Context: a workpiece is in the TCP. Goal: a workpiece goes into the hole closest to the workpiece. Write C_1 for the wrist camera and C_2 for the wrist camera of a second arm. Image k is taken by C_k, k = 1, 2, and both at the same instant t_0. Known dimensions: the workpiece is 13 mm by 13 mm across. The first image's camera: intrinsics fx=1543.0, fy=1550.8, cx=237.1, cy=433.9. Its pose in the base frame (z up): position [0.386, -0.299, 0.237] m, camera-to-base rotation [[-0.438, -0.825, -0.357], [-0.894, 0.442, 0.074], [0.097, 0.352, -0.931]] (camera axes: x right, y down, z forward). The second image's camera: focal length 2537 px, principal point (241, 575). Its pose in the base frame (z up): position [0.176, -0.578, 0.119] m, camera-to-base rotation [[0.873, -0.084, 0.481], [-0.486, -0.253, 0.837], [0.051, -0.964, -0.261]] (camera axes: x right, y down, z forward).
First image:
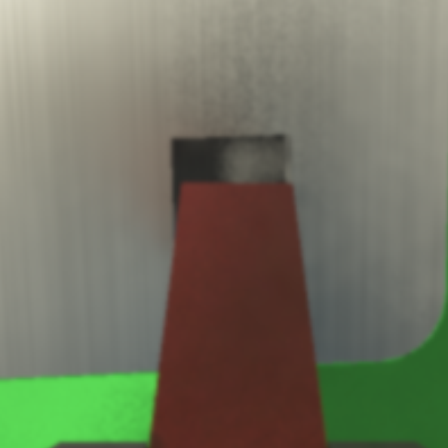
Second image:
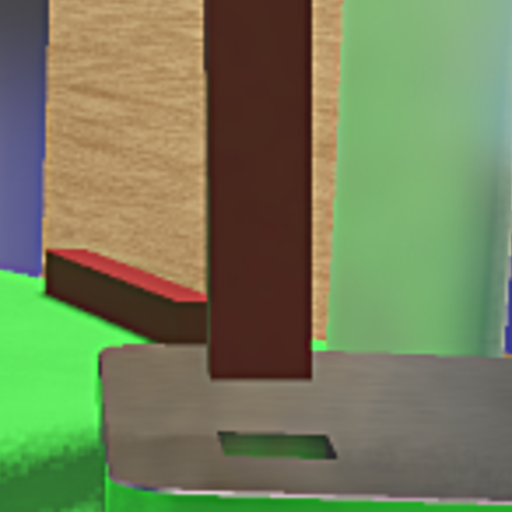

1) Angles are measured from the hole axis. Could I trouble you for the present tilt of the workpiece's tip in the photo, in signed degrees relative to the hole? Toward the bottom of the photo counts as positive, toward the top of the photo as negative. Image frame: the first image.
-3°
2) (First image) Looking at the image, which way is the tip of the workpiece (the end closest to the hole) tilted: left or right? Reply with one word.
right
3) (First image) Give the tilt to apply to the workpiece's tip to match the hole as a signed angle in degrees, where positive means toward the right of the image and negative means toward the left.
-6°
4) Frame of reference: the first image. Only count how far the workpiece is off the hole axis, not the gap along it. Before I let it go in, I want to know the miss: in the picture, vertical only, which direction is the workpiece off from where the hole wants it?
Down
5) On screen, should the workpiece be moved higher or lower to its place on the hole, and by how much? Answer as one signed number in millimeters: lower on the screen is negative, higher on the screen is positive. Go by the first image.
+3 mm
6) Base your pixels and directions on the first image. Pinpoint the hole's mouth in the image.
(232, 196)
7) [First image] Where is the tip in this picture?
(237, 236)
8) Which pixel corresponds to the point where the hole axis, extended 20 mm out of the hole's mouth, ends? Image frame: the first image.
(248, 233)
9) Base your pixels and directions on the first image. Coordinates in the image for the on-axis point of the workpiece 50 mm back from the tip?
(237, 396)
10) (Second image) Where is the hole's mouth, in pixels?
(276, 445)
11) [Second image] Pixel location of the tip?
(258, 375)
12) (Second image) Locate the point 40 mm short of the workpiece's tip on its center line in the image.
(257, 62)
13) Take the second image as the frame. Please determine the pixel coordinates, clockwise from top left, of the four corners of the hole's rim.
(217, 431), (327, 435), (338, 459), (224, 455)
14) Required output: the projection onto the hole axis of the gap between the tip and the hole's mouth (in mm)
9 mm
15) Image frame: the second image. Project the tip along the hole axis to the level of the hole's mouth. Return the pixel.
(254, 444)
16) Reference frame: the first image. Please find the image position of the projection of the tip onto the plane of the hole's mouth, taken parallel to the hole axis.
(230, 219)
